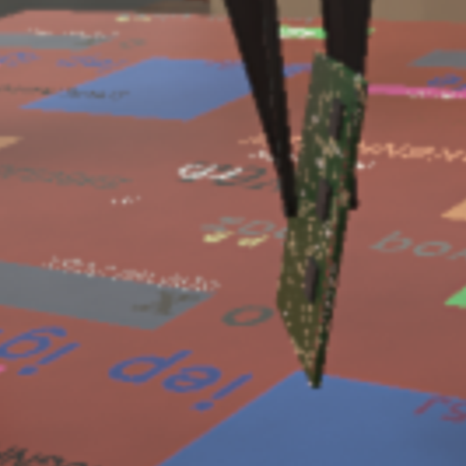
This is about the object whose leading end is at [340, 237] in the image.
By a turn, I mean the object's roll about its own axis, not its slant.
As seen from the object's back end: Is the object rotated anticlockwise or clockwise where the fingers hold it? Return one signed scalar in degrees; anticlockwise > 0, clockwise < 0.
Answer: 15
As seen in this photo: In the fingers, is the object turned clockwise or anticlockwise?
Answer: Clockwise
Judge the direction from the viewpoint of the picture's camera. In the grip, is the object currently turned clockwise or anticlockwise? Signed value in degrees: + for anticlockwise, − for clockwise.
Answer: -15
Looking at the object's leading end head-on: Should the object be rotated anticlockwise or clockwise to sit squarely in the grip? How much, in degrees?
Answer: Anticlockwise, 15 degrees
